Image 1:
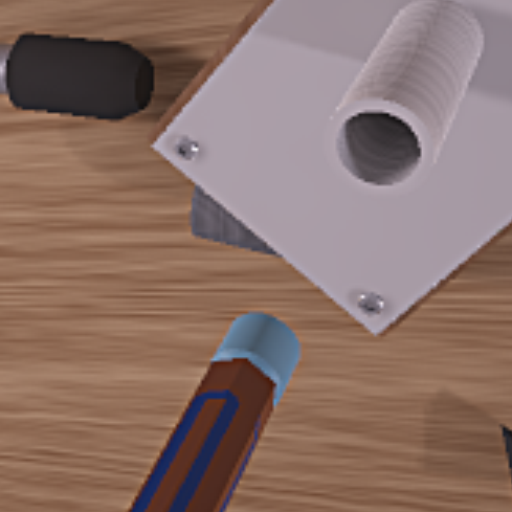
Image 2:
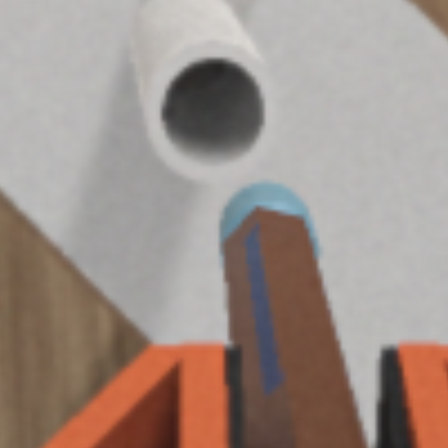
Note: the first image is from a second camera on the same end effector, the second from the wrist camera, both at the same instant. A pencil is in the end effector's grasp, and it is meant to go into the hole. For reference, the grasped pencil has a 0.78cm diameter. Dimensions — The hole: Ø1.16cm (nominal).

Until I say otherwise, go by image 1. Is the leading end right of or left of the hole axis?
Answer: left
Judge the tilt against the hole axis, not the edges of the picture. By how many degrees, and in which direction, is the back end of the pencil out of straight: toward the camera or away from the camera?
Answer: 4°, away from the camera
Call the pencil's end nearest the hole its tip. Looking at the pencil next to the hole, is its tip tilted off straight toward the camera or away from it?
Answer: Its tip is tilted off toward the camera.
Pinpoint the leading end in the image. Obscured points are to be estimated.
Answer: (267, 337)
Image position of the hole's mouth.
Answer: (377, 148)
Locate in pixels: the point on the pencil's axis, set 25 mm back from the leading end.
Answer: (185, 495)
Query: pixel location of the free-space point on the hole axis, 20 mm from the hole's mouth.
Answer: (344, 211)
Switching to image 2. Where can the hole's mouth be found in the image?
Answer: (213, 111)
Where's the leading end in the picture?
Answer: (265, 228)
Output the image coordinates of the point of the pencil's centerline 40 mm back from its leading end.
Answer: (296, 397)
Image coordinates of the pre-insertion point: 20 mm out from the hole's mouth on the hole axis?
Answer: (230, 153)
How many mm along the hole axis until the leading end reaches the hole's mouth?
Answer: 50.8 mm
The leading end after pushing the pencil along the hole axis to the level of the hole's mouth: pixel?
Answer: (214, 102)
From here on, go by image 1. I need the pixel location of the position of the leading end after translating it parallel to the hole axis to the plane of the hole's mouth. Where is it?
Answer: (370, 147)
